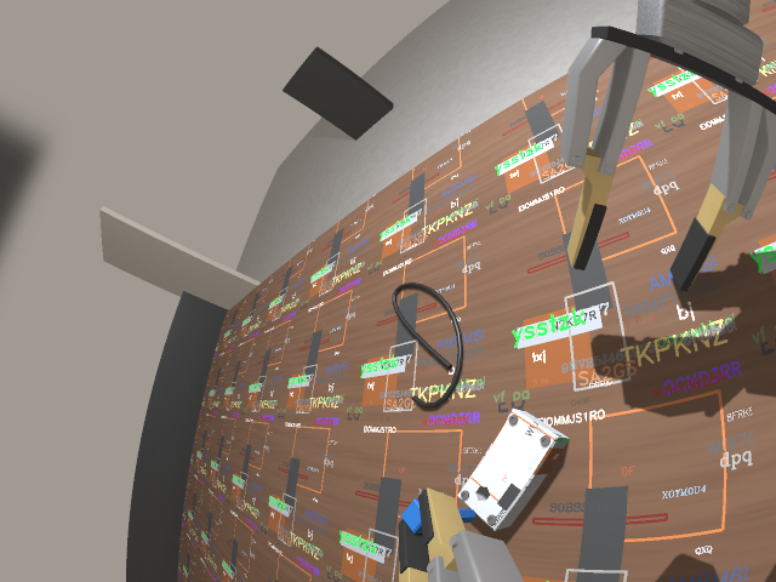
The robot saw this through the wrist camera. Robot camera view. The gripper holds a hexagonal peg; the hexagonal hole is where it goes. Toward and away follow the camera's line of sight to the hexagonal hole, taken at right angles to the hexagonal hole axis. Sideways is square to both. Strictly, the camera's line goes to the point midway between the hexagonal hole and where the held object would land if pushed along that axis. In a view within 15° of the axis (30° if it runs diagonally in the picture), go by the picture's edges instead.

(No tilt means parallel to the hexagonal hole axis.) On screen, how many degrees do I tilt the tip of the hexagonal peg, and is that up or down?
5°, up
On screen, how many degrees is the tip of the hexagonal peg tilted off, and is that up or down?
5°, down
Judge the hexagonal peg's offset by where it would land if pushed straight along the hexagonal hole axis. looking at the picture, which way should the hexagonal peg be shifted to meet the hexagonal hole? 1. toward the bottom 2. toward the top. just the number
2
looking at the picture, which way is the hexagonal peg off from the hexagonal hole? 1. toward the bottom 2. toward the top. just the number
1
